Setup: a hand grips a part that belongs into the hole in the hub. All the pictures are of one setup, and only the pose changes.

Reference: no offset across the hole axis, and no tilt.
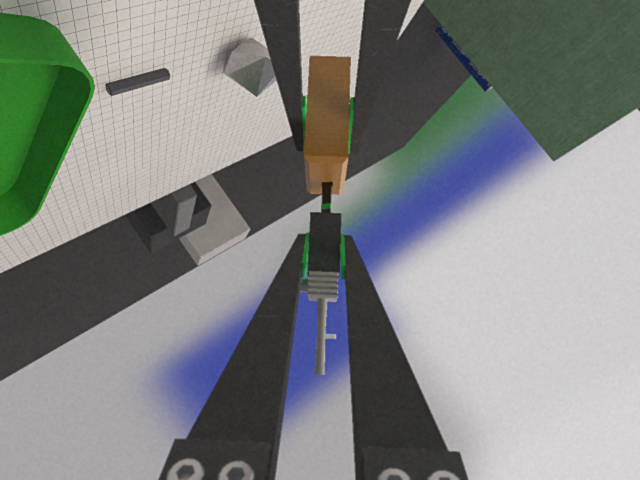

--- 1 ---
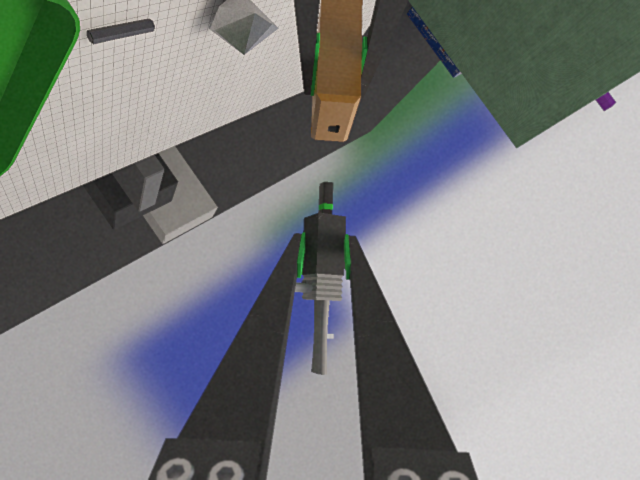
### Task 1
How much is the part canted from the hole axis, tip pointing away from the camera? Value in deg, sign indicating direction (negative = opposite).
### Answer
-4
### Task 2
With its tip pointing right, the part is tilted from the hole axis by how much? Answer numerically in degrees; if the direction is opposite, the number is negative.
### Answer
0

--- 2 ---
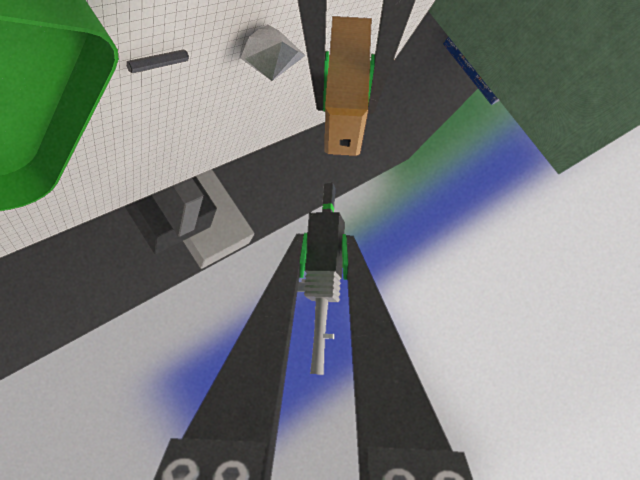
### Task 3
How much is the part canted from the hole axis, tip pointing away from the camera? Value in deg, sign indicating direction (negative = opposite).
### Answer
0
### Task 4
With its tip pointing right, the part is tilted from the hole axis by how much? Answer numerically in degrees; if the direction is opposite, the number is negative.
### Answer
0

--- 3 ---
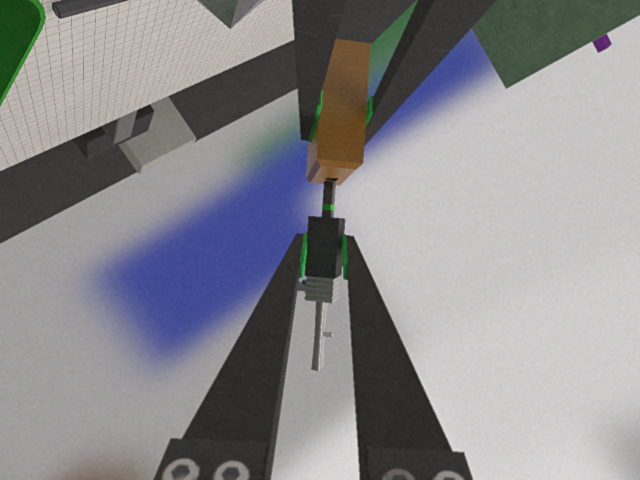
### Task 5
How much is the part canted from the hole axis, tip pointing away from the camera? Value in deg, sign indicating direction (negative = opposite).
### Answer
-6
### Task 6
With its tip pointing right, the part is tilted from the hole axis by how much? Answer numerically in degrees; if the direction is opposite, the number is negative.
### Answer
0

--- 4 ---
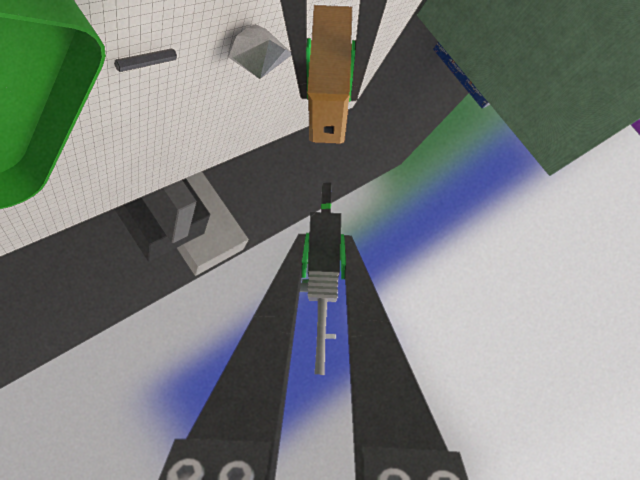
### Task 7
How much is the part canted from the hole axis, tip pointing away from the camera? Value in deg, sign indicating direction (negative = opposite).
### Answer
-2
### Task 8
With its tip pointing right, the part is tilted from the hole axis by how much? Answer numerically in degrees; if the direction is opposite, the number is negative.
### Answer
-1

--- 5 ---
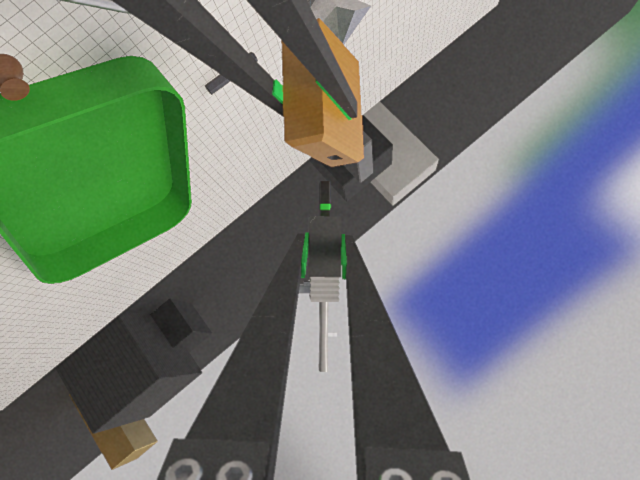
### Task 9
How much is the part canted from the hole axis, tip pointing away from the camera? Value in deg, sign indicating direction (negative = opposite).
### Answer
-6
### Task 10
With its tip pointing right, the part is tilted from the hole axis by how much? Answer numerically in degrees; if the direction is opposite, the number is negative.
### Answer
3

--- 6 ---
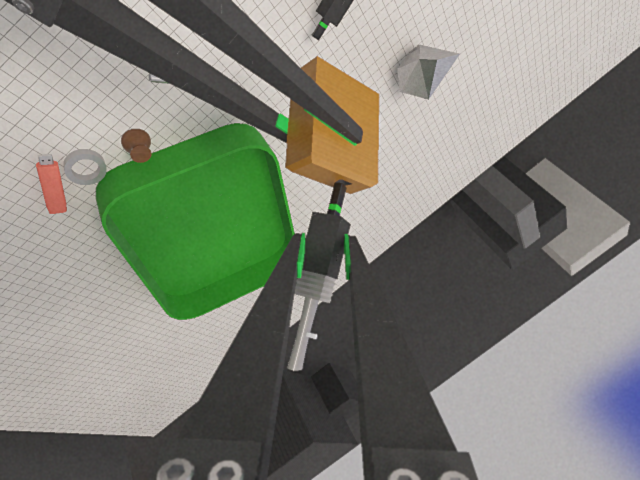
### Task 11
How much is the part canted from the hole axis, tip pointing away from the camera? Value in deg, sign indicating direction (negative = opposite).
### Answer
-7
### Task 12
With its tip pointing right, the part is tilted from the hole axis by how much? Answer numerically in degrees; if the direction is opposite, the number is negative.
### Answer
12

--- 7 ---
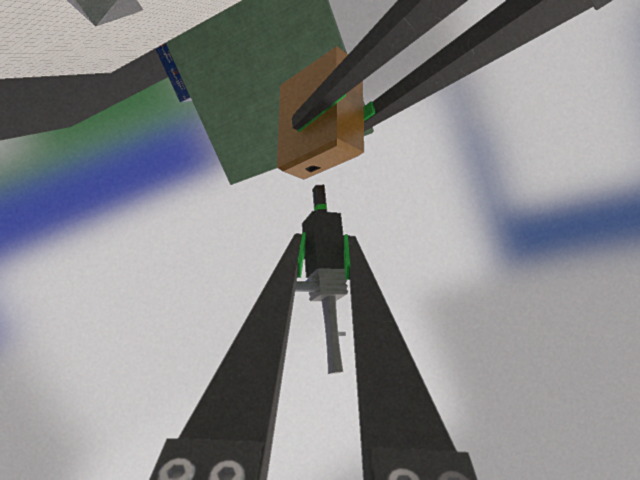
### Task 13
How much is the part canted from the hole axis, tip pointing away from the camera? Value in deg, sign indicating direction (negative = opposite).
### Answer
4
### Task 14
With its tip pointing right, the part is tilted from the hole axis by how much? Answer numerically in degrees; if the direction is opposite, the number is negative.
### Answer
-5
